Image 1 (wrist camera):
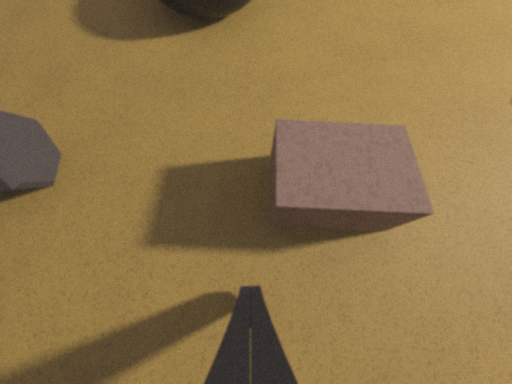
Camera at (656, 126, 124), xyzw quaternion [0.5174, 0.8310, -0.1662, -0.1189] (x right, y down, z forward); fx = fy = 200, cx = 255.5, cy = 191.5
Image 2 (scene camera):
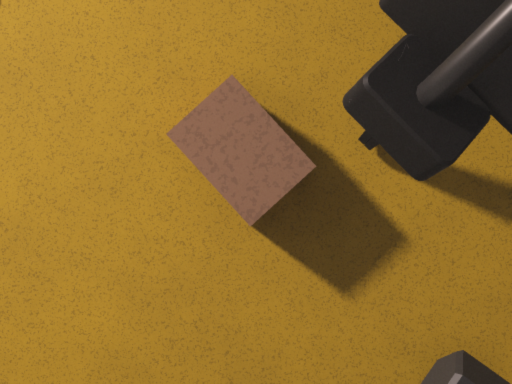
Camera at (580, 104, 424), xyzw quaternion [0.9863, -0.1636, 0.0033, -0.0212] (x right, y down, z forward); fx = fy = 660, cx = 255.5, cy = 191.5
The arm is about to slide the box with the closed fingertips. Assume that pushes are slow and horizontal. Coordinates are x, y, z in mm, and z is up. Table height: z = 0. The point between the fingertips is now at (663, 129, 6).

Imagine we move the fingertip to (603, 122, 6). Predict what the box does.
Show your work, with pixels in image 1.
The push goes from (250, 293) to (281, 194).
In image 1, it goes mostly up.
The center of mass is at (333, 177). Projected to the push's height, it's at (326, 186).
The push's line passes left of the center of mass.
Pushing up, left of the center of mass, turns it clockwise.
Answer: It slides, and turns clockwise by about 20° (seen from above).

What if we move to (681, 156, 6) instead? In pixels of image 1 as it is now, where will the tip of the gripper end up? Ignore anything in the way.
(282, 360)

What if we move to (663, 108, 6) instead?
(216, 274)
